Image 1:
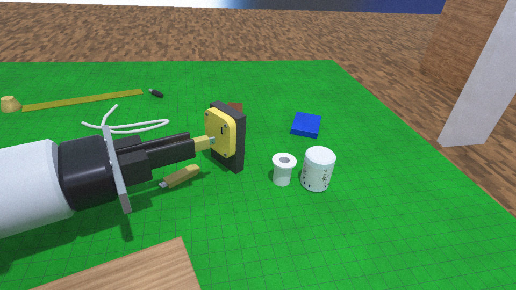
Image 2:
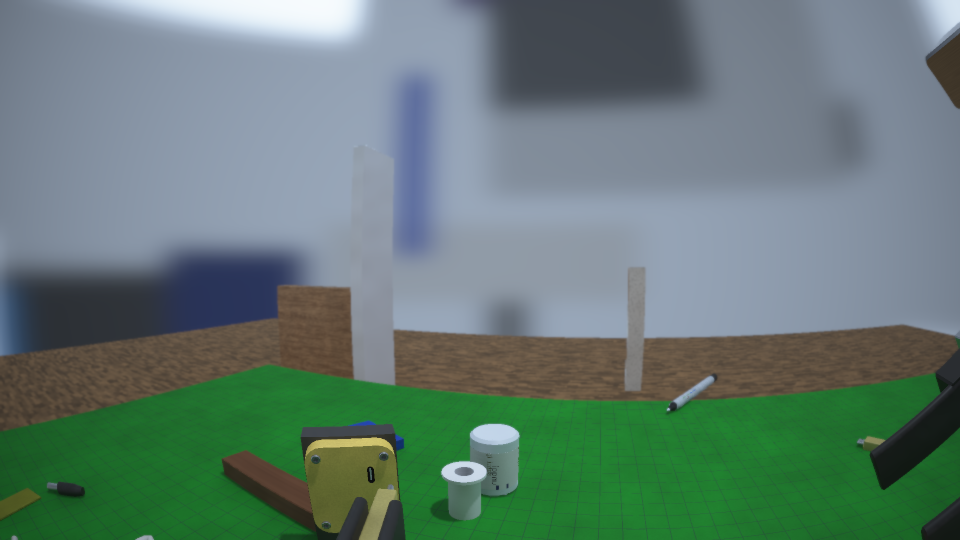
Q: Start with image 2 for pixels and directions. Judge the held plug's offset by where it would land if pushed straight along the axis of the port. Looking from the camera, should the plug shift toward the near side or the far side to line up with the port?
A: Near side

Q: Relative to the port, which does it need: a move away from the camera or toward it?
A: toward

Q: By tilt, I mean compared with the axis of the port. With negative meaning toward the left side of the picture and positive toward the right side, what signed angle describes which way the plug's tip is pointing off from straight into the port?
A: +17°

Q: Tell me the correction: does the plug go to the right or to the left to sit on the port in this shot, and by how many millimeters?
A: To the left, 7.3 millimeters
